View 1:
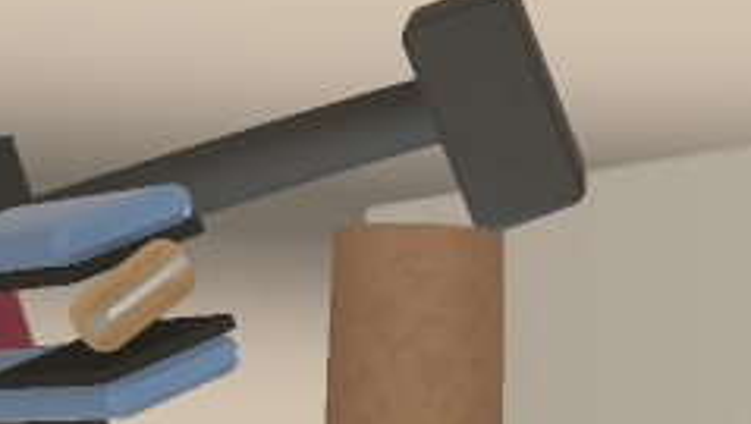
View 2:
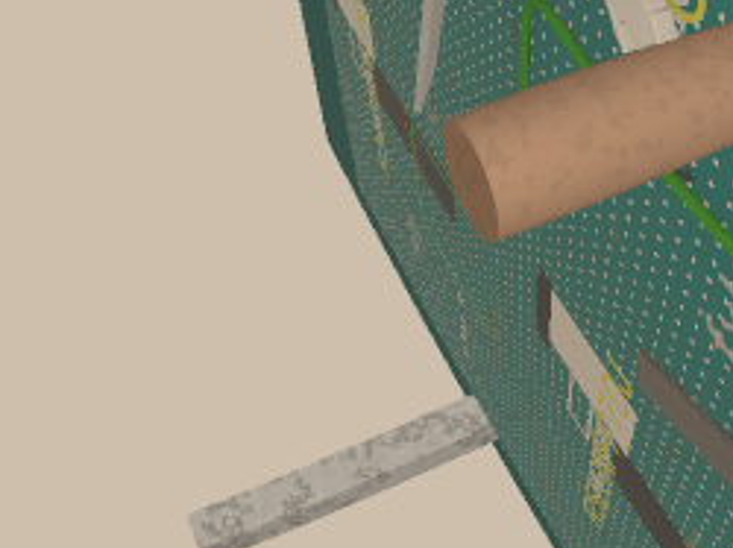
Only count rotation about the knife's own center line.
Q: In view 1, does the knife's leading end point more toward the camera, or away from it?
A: Toward

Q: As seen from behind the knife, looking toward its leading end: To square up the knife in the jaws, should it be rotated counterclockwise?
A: Yes

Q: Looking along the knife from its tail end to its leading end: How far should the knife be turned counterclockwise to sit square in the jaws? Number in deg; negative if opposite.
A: 20

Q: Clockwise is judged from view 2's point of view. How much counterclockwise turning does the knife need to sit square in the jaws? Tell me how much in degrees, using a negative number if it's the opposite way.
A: 20

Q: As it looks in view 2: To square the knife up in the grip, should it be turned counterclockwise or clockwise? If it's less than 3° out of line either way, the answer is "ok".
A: Counterclockwise
